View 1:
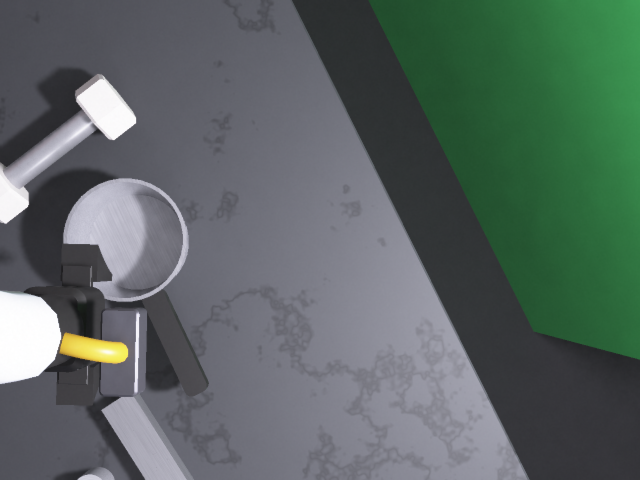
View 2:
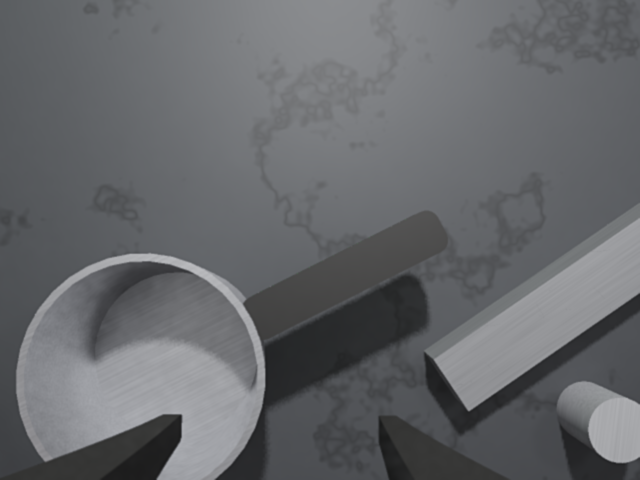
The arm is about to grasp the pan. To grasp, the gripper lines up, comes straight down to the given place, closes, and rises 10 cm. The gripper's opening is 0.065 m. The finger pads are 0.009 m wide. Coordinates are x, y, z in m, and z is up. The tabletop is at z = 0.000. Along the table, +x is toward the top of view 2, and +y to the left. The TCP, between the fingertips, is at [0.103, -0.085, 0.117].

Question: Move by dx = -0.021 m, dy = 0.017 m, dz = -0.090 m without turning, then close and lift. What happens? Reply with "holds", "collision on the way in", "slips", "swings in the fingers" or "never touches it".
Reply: swings in the fingers
